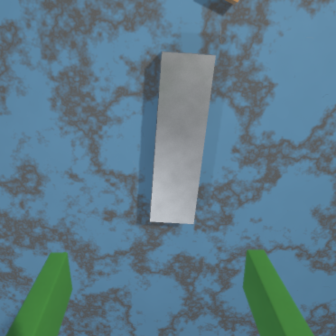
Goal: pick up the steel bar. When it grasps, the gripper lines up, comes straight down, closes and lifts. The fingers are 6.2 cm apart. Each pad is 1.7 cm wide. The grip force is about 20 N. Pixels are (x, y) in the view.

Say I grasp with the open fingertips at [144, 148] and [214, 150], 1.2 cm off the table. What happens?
It's held firmly, and lifts cleanly.
